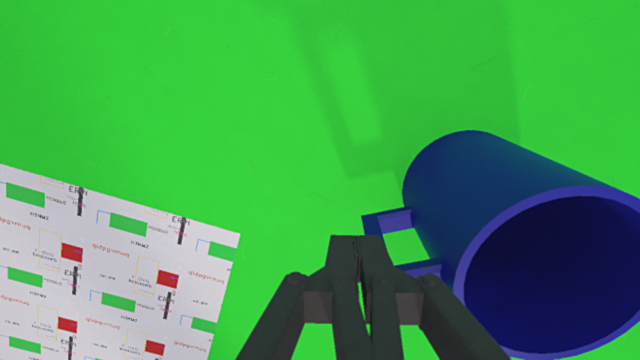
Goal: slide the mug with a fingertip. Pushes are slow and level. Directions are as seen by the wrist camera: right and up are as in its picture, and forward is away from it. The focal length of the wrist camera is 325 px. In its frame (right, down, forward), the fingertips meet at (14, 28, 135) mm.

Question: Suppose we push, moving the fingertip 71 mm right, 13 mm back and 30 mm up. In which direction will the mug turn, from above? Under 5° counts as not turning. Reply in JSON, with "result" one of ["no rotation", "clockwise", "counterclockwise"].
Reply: {"result": "clockwise"}

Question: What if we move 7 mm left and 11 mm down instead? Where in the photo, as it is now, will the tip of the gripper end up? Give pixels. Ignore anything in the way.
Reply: (338, 275)

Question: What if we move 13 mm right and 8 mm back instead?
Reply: (389, 252)

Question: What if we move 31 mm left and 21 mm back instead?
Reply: (272, 260)
